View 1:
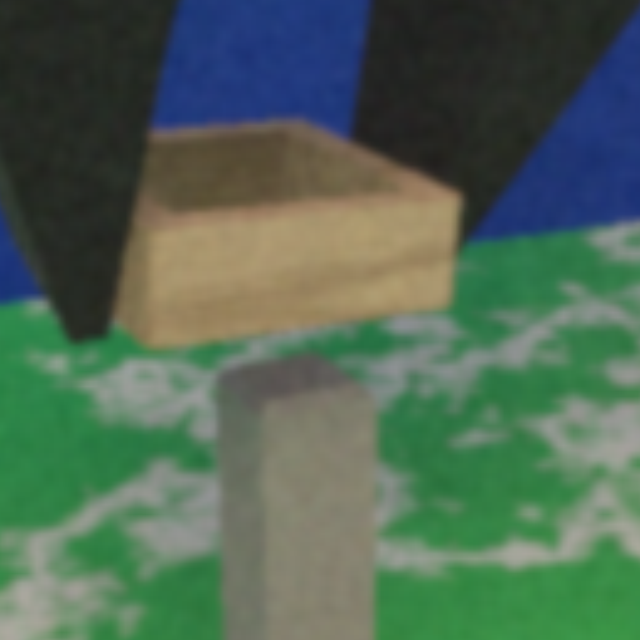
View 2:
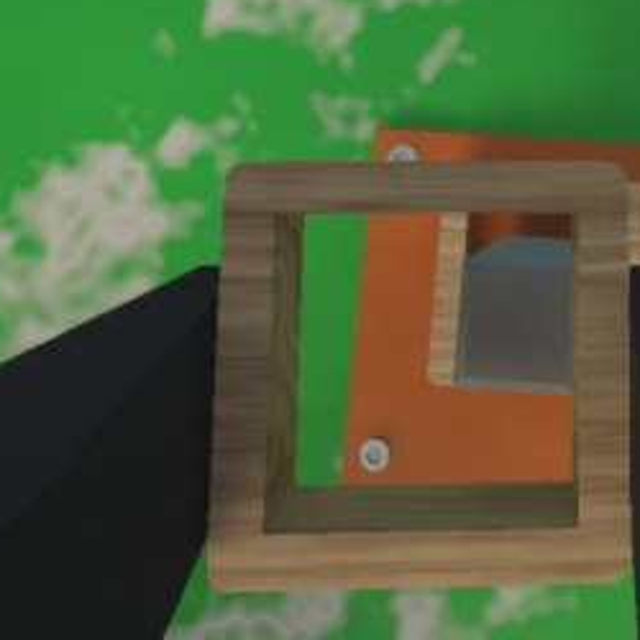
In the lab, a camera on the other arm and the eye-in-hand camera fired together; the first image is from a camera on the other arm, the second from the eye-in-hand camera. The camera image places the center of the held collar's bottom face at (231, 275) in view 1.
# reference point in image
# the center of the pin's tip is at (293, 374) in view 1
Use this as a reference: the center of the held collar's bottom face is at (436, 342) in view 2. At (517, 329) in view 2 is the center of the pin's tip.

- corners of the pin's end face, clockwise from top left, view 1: (229, 367), (316, 350), (359, 382), (268, 400)
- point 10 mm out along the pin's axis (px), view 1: (291, 285)
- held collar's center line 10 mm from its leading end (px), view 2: (426, 365)
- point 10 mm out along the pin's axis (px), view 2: (510, 344)
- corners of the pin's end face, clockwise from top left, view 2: (472, 274), (570, 281), (564, 384), (463, 377)
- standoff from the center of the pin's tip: 12.2 mm
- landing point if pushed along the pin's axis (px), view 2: (454, 324)
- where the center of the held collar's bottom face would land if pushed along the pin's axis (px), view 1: (235, 385)
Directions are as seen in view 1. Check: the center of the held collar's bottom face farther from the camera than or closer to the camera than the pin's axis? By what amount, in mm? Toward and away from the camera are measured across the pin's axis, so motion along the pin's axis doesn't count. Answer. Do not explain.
2.6 mm closer
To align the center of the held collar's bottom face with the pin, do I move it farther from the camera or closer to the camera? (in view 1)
farther
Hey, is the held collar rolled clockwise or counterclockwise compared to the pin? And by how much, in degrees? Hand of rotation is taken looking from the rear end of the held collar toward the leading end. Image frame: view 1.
4 degrees counterclockwise
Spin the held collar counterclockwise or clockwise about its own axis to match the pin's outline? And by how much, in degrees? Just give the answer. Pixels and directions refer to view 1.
4 degrees clockwise
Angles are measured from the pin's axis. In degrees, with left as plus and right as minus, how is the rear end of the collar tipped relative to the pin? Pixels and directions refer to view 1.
-4°
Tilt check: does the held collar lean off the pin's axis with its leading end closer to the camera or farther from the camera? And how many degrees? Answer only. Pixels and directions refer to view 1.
0 degrees
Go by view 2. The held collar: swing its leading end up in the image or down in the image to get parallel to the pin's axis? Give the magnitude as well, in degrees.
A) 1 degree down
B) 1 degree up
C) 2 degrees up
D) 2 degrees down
D
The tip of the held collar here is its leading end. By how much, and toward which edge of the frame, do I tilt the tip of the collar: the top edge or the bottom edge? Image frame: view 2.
2° toward the bottom edge
